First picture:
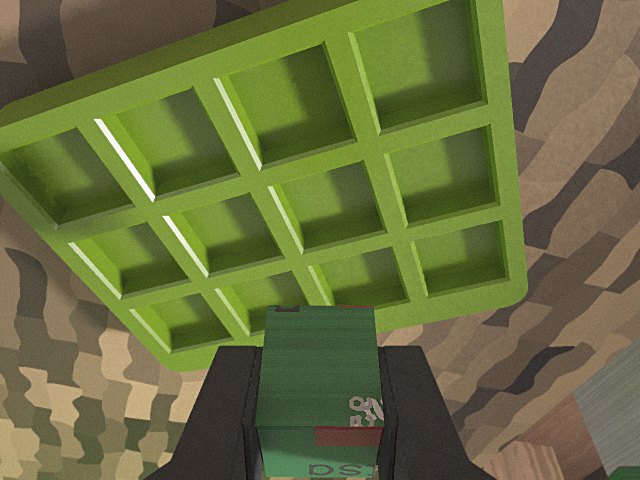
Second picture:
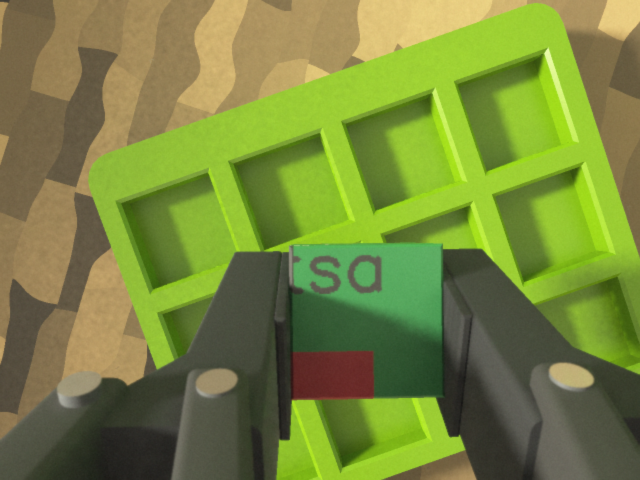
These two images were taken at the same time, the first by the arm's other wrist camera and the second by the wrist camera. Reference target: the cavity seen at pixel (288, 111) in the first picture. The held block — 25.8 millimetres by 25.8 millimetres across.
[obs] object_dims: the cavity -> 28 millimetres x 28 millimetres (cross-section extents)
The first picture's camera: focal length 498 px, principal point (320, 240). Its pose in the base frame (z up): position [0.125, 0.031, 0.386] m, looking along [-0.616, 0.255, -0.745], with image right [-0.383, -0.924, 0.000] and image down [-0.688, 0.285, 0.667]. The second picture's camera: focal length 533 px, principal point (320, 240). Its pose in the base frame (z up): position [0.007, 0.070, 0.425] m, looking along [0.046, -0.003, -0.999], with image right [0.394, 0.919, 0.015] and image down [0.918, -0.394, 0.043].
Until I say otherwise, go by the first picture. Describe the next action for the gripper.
Swing the held block's rear end 2° toward the camera, pivoting on its leading end. Turn it 19° counterclockwise, as seen from its rear end. Move the held block 10.5 mm left and 41.1 mm toward the camera. Then push it straight in.
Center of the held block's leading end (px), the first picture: (320, 335)
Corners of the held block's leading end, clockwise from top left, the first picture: (269, 305), (371, 305), (365, 361), (276, 360)
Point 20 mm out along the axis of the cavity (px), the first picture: (285, 151)
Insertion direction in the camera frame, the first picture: [0.00, -0.67, 0.74]
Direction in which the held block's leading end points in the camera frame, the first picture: [0.01, -0.70, 0.72]
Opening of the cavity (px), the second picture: (370, 412)
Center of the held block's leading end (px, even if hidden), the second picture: (352, 300)
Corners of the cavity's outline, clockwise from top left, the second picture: (312, 385), (398, 355), (427, 439), (342, 469)
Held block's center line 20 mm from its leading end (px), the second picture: (360, 312)
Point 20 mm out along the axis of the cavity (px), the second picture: (378, 439)
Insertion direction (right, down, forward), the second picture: [-0.02, -0.04, 1.00]
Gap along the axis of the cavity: 42.6 mm
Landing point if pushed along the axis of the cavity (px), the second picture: (341, 278)
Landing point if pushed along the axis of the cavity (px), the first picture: (320, 228)
